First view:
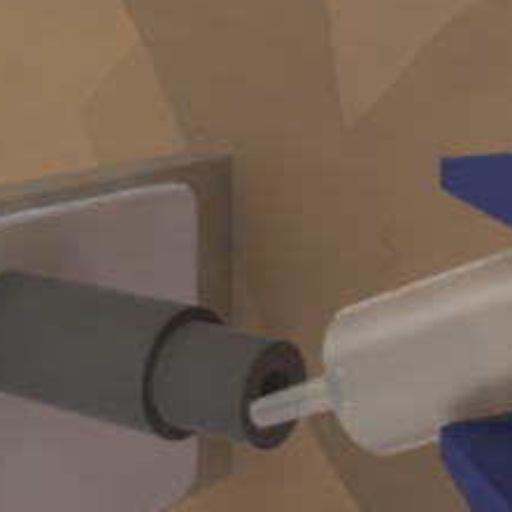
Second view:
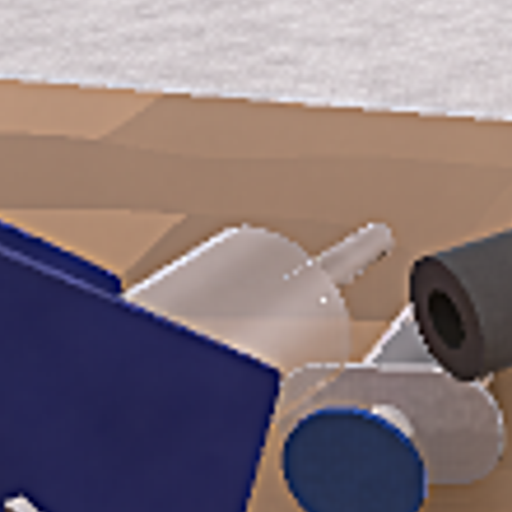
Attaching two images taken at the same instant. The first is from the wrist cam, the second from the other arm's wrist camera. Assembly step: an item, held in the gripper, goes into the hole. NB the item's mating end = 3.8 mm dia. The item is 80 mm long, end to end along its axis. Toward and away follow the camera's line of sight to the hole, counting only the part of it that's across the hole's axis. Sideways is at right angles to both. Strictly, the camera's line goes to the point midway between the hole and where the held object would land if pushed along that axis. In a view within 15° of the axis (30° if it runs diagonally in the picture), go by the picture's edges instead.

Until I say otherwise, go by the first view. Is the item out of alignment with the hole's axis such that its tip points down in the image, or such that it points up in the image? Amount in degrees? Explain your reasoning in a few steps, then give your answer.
Tip at (258, 414)
30 mm back along its center line: (462, 349)
If it were straight, that would be at (478, 471)
The difference has a component of 113.7 px up in the image
At about 9.84 px/mm, that's 113.7 / 9.84 = 11.6 mm
Its rear end leans asin(11.6 / 30) = 23° that way, so its tip points down in the image
Answer: 23 degrees down

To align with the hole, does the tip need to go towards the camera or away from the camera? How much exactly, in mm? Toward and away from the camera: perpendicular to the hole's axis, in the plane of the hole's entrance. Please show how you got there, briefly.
The first view: tip at (258, 414), hole at (275, 394)
The second view: tip at (381, 237), hole at (446, 320)
Let g be the gap along the axis, d the offset away from the first view's camera, and s the offset downward in the first view
s ≈ 2.7 mm
In the first view it looks -1.4 mm out along the axis: 0.81 g + 0.59 d - 0.01 s = -1.4
In the second view it looks -9.7 mm across the axis (down is positive): 0.64 d - 0.77 s = -9.7
Solving: g = 7.0 mm, d = -11.9 mm
Answer: 11.9 mm away

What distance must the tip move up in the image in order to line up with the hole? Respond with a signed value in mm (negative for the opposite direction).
2.7
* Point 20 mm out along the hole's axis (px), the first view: (404, 426)
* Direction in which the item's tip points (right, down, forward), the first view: [-0.77, 0.40, 0.50]
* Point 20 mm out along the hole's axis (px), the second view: (275, 378)
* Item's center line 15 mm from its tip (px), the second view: (290, 299)
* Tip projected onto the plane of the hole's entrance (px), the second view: (441, 218)
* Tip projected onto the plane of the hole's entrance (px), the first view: (213, 402)
